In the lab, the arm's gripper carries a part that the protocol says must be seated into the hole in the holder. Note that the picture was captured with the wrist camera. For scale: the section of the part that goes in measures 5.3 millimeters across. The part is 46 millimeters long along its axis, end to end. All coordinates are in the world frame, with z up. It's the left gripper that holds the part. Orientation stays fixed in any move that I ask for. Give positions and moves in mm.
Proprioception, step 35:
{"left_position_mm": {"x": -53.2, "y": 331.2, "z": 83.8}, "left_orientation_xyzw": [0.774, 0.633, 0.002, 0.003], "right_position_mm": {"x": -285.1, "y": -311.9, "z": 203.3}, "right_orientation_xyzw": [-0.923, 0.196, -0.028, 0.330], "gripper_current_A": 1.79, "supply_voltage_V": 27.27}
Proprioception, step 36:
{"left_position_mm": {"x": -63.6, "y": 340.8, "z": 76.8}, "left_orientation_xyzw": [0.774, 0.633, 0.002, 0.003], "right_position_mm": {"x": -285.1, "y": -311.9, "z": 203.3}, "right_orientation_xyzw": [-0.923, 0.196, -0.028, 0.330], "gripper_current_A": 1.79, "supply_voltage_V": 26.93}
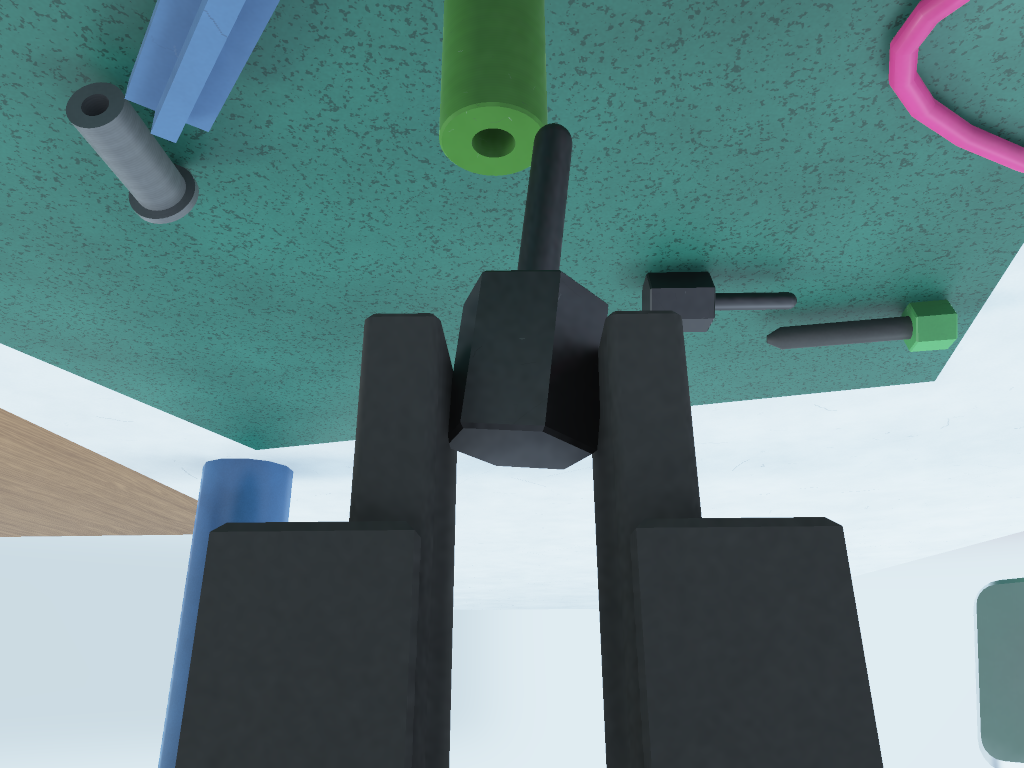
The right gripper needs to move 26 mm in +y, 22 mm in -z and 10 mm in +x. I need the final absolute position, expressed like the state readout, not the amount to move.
{"x": -275.1, "y": -285.9, "z": 181.3}
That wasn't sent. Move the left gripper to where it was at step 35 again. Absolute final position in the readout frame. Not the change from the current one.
{"x": -53.2, "y": 331.2, "z": 83.8}
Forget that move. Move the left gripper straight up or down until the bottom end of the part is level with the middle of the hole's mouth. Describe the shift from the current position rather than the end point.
{"x": 0.0, "y": 0.0, "z": -2.8}
